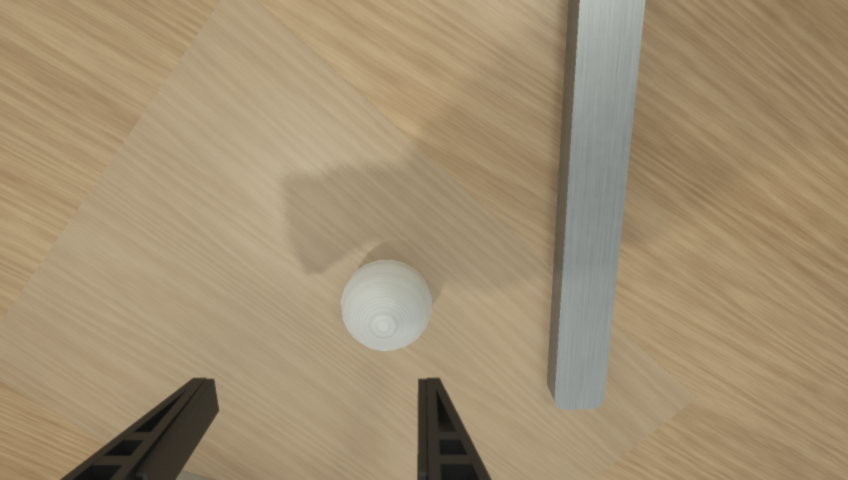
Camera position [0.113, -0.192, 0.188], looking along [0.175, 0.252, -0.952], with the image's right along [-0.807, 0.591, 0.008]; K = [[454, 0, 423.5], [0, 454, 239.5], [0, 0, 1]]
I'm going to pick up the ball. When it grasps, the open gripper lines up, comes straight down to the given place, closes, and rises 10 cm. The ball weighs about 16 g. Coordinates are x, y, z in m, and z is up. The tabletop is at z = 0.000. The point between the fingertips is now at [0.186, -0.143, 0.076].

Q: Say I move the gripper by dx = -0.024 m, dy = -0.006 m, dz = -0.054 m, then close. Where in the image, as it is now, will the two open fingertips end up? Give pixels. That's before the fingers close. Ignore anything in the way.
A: [311, 266] and [459, 266]

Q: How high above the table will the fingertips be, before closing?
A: 0.021 m

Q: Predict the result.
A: It slips out as the fingers close.
